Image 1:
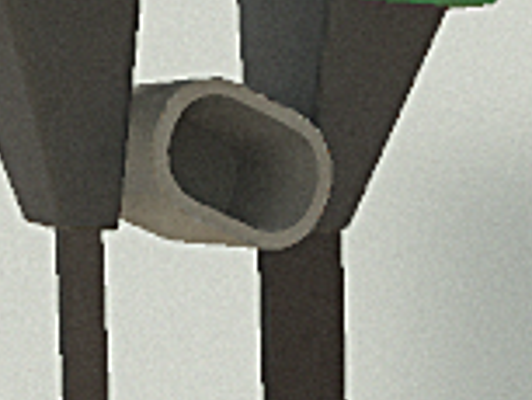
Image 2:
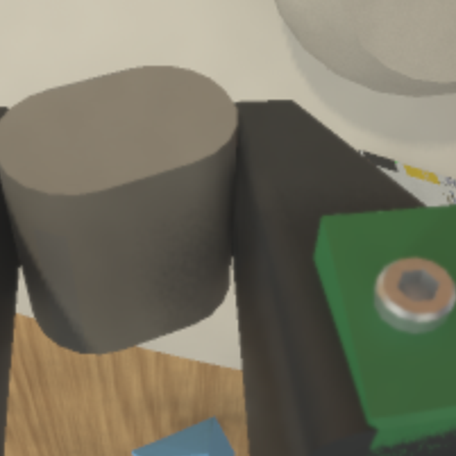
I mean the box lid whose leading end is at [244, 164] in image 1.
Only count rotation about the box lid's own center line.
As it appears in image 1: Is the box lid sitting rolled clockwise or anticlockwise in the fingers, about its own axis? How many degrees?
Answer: clockwise, 22°

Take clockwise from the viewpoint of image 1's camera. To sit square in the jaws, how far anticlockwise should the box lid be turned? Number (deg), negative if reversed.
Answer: +22

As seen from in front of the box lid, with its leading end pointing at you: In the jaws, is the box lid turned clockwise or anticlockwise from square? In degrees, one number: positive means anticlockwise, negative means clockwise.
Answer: -22
